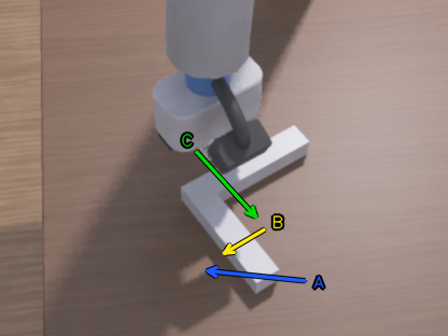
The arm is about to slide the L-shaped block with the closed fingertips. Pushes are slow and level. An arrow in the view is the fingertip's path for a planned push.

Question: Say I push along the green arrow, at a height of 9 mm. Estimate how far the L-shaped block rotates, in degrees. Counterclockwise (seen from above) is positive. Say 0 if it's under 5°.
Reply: 0
